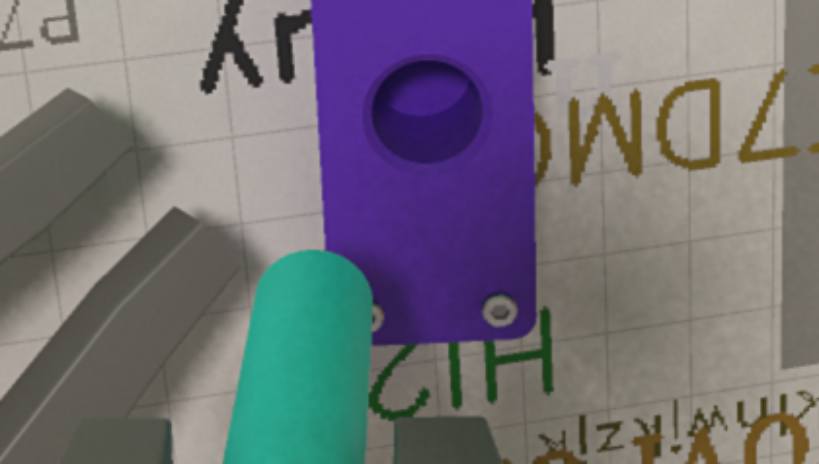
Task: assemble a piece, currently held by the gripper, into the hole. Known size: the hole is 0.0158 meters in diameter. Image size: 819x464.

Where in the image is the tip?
(313,303)
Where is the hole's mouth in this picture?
(427,115)
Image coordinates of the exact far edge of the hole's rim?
(429,167)
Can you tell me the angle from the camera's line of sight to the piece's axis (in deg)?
29°
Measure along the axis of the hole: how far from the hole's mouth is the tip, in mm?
33.7 mm
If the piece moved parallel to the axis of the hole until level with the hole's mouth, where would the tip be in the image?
(317,188)
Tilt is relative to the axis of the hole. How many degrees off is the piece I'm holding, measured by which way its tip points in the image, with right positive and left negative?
2°
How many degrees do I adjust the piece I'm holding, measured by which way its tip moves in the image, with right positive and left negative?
-2°
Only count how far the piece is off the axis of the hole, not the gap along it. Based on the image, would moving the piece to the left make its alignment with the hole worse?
Yes
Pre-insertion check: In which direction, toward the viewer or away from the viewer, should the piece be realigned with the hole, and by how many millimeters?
Toward the viewer, 10.4 mm
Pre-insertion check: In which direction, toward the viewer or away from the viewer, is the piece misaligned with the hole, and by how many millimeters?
Away from the viewer, 10.4 mm
